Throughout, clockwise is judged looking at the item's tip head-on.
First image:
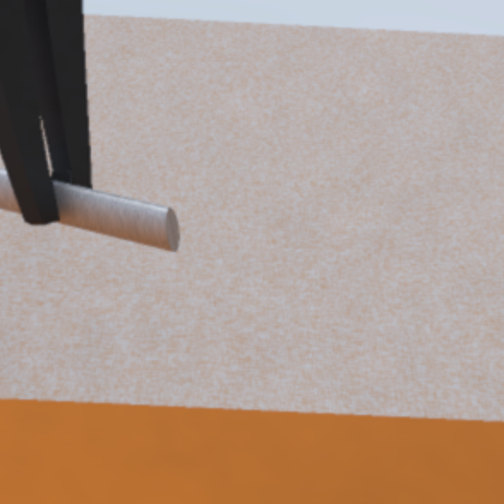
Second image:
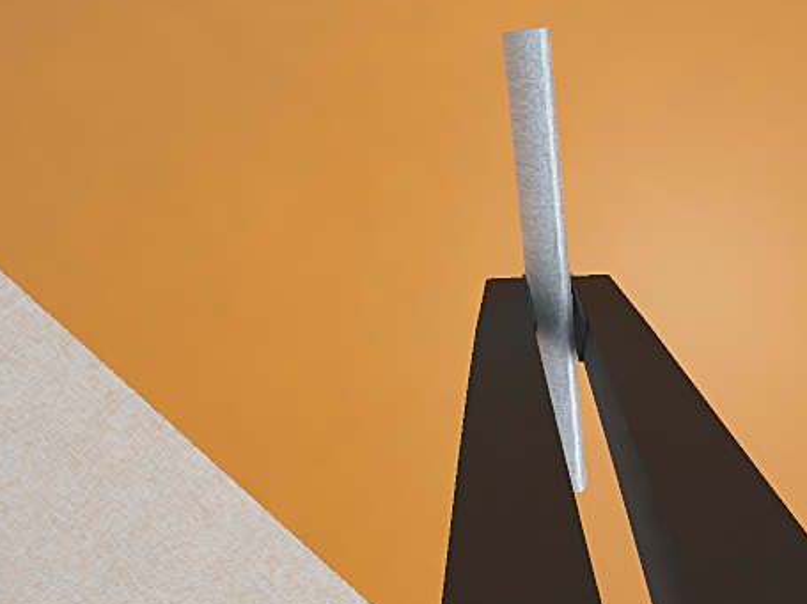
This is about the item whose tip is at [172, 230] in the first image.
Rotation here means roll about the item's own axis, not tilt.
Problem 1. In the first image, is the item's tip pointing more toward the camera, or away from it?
toward

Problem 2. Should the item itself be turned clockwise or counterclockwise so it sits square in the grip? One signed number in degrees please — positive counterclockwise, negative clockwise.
-12
